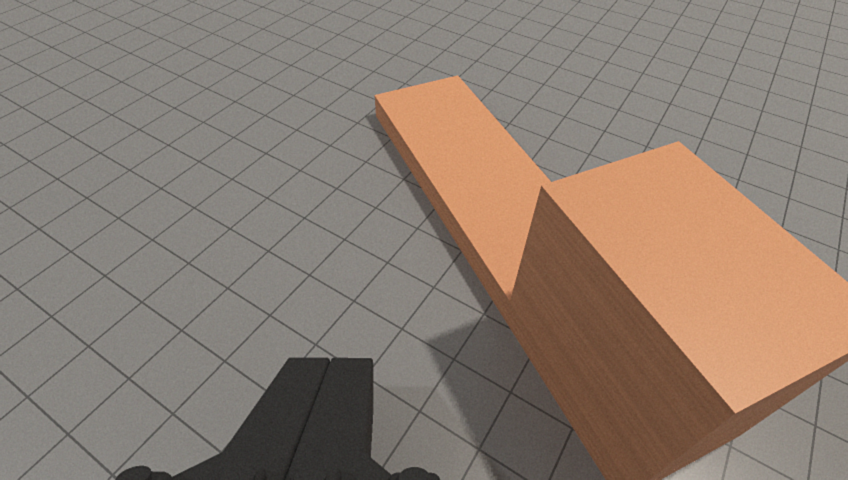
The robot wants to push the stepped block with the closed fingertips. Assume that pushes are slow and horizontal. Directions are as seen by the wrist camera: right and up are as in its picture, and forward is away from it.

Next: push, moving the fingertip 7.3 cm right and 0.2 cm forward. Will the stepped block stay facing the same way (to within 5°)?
No

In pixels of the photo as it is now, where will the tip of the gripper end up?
(632, 383)
